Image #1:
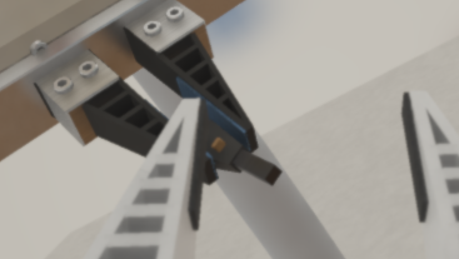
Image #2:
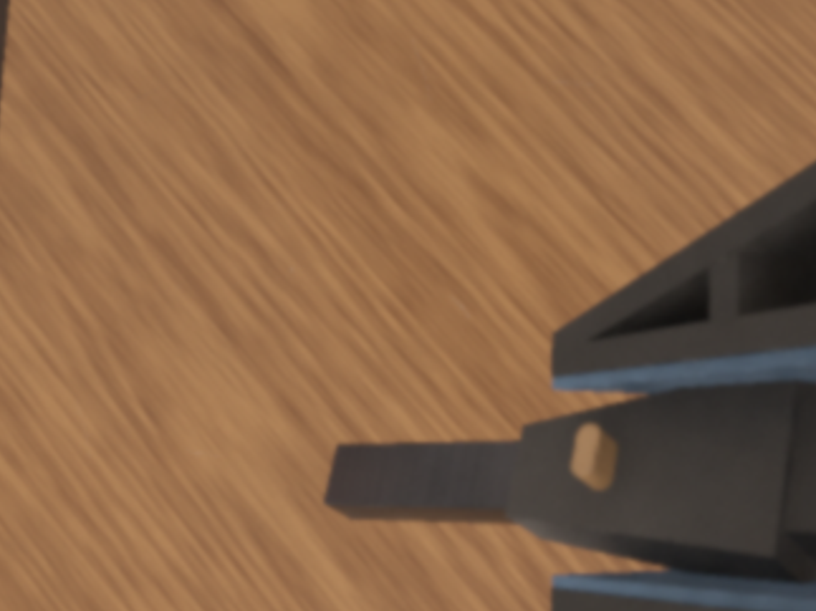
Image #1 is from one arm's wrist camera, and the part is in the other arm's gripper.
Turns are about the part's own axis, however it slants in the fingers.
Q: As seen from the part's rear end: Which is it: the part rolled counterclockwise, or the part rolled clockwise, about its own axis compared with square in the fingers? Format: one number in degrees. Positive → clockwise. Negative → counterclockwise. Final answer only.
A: 20
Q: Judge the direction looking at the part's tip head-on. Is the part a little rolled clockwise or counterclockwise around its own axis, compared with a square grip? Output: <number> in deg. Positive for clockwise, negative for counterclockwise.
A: -20
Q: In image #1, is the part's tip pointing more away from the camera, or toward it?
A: Toward
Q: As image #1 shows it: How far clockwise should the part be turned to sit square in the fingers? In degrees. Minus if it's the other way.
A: 20
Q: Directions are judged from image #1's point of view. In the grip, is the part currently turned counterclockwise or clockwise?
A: Counterclockwise
